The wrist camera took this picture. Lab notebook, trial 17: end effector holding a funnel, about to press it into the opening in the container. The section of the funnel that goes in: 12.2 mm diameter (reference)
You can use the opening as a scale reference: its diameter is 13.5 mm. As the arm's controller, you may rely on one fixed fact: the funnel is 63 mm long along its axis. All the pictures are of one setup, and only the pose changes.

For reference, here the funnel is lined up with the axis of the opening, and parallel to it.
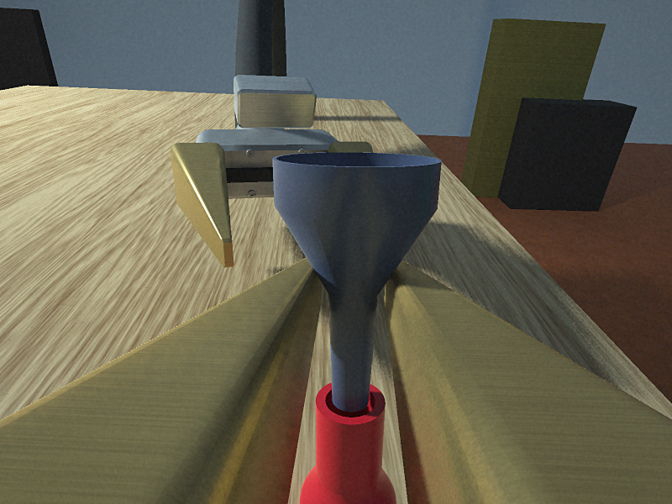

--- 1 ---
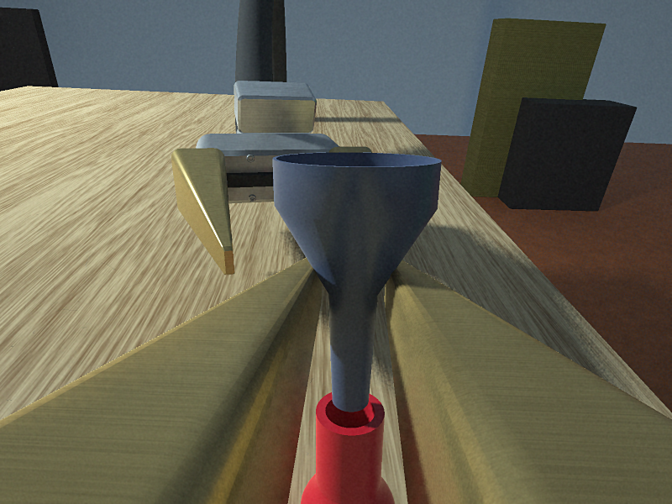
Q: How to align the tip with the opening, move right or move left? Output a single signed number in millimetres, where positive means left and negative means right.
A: 0.0

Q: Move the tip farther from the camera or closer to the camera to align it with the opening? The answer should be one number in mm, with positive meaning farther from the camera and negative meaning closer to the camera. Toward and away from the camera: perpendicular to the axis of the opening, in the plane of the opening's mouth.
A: 0.4

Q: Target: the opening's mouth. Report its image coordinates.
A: [350, 410]
